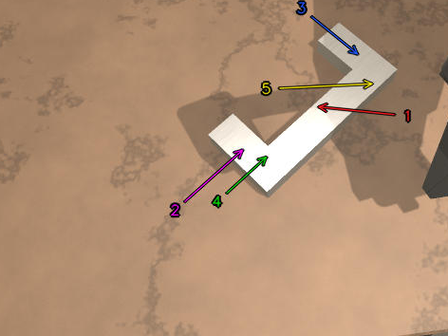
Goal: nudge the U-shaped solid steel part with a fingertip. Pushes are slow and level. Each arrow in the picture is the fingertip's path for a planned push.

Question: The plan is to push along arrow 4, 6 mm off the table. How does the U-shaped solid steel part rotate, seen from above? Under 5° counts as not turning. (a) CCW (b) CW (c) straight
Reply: c
